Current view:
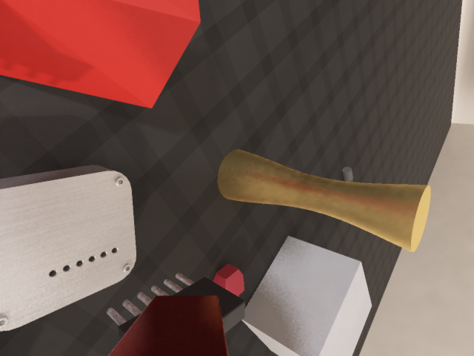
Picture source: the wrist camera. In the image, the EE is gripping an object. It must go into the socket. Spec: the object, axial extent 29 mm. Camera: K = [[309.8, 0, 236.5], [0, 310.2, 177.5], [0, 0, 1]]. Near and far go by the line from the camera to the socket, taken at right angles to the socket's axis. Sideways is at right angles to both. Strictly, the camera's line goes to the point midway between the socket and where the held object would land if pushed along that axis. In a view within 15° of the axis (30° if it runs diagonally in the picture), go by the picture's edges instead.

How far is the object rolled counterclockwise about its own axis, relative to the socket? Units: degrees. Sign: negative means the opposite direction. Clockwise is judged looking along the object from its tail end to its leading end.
0.5
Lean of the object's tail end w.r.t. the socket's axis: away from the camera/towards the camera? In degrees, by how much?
0.9 deg away
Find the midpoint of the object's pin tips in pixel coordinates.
(146,291)
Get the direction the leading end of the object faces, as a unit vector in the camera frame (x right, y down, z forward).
[-0.75, -0.20, 0.63]
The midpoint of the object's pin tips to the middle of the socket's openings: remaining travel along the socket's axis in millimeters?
43.5 mm
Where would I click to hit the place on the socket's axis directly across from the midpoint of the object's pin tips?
(143,308)
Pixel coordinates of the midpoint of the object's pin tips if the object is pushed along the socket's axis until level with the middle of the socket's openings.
(88,248)
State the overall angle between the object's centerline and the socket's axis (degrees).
1.1
